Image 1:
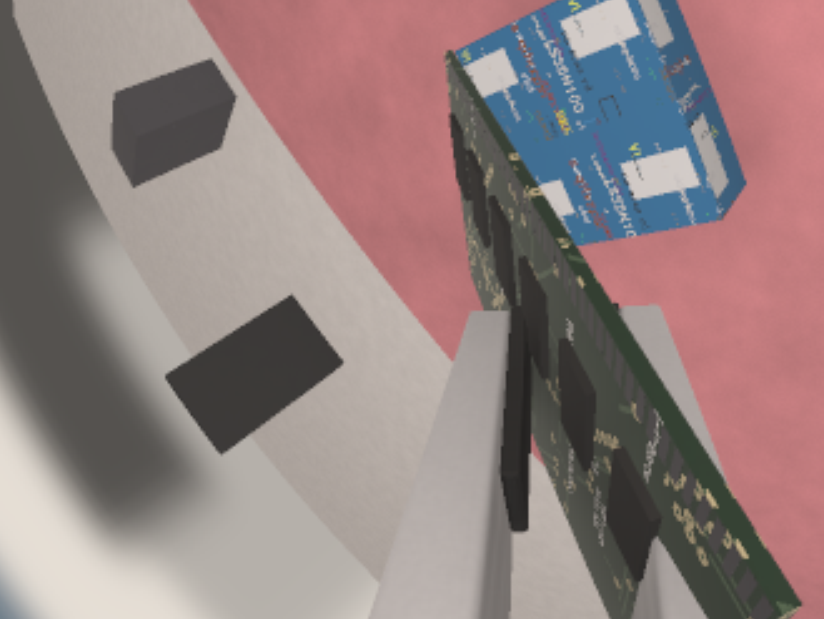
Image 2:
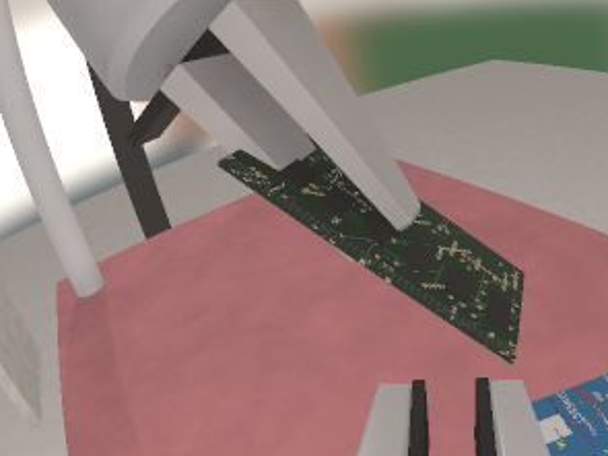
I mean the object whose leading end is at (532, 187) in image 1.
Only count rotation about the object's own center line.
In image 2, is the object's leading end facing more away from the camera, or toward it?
toward
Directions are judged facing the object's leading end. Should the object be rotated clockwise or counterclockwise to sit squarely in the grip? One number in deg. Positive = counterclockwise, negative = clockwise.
-18.8
